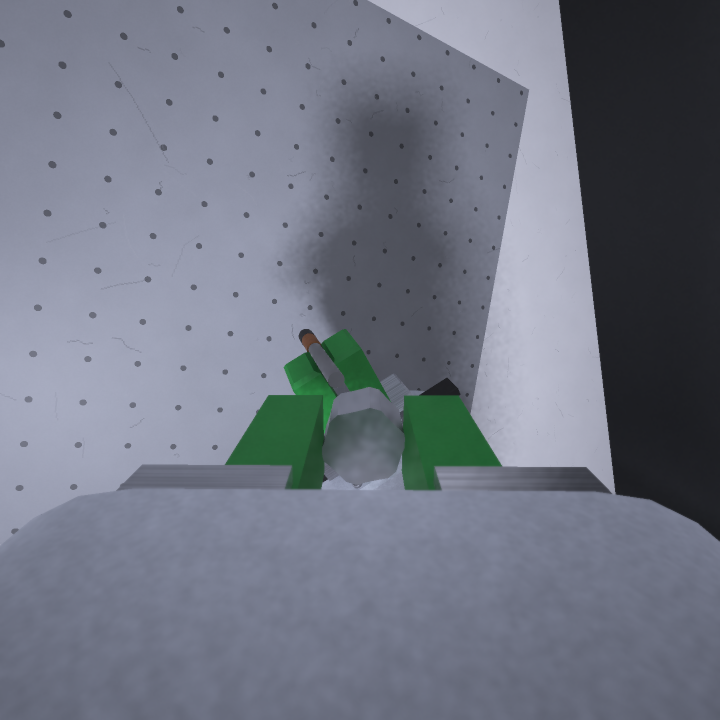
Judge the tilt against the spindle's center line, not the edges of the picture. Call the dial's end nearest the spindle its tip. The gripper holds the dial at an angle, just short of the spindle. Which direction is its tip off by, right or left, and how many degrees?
Right, 15.9 degrees
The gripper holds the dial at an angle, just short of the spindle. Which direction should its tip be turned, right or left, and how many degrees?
Left, 15.9 degrees
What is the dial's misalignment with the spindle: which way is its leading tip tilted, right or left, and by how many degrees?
Right, 15.9 degrees
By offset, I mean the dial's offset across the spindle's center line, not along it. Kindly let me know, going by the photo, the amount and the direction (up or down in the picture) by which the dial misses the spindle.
Down, 1 mm
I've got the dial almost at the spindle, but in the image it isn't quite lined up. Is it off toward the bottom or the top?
bottom
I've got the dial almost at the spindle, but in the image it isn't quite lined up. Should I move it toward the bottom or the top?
top
